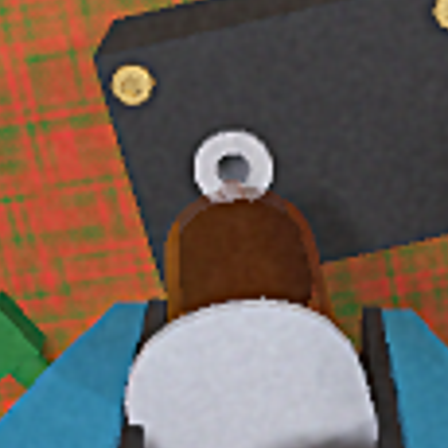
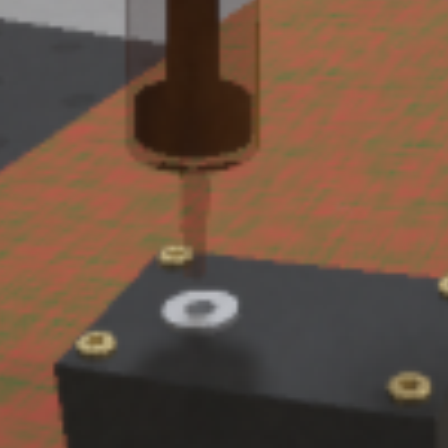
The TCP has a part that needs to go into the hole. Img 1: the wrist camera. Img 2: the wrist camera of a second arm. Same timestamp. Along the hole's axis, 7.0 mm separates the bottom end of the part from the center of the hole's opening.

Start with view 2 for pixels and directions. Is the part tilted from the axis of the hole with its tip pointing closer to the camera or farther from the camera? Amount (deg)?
farther, 3°

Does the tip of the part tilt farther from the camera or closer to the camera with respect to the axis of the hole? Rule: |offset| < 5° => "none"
none

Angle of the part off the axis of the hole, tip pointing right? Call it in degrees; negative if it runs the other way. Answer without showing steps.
-4

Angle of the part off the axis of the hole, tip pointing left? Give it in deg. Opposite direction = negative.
4
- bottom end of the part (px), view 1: [231, 189]
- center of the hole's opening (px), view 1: [233, 169]
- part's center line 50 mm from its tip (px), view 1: [253, 347]
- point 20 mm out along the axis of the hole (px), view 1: [228, 218]
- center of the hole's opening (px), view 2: [200, 308]
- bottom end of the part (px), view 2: [195, 273]
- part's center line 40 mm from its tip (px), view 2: [193, 53]
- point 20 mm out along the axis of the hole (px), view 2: [191, 202]
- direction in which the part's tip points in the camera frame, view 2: [-0.01, 0.93, 0.36]
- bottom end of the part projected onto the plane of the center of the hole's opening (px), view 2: [198, 309]
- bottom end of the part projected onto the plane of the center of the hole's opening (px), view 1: [233, 172]
